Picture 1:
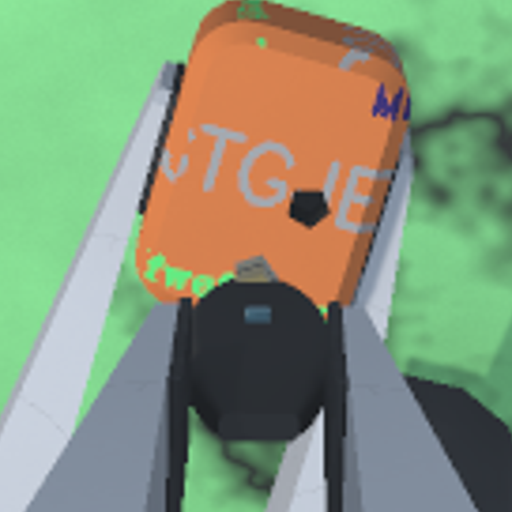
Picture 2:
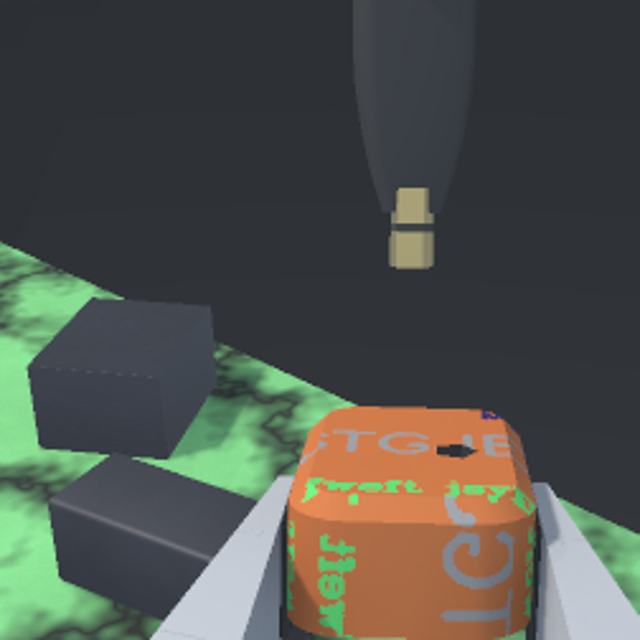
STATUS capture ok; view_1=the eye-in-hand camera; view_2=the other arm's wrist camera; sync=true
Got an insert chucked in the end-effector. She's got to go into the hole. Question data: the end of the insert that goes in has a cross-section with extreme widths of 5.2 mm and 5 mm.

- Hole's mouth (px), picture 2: (455, 450)
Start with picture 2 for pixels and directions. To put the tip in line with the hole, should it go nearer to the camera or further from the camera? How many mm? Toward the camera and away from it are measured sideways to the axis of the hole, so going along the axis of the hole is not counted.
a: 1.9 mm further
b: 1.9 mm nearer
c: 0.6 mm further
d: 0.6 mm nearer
a
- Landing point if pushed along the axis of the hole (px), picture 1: (257, 207)
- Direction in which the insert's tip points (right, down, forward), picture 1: [-0.07, -0.11, 0.99]
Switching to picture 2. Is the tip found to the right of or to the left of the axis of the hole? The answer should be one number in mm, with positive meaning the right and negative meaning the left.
-6.3
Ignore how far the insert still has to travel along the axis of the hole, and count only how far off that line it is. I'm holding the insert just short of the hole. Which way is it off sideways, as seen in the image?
Left.
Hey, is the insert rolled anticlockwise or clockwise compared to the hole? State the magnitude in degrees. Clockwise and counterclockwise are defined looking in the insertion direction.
15° anticlockwise
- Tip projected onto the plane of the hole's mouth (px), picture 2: (404, 454)
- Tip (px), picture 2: (410, 266)
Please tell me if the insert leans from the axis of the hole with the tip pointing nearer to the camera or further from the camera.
Nearer
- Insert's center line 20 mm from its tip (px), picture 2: (413, 102)
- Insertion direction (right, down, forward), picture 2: [-0.04, 0.99, 0.14]
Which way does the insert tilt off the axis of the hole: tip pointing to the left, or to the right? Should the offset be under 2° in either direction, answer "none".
none
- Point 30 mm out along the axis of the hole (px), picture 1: (312, 297)
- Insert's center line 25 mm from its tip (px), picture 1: (256, 337)
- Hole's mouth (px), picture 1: (308, 207)
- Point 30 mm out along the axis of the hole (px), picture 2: (463, 214)
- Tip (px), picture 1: (254, 276)
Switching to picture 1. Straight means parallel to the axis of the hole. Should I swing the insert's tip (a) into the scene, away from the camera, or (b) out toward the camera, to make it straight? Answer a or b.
b
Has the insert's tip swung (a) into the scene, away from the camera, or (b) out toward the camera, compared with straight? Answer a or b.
a
